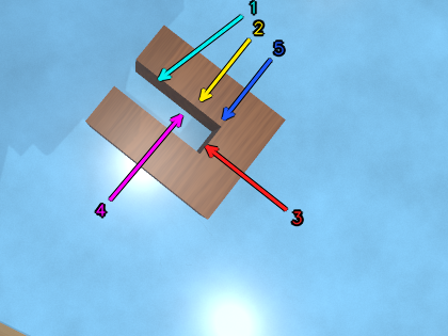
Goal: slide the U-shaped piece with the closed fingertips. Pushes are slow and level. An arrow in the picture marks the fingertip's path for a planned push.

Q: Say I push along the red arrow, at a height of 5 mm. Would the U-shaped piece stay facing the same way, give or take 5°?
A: Yes.
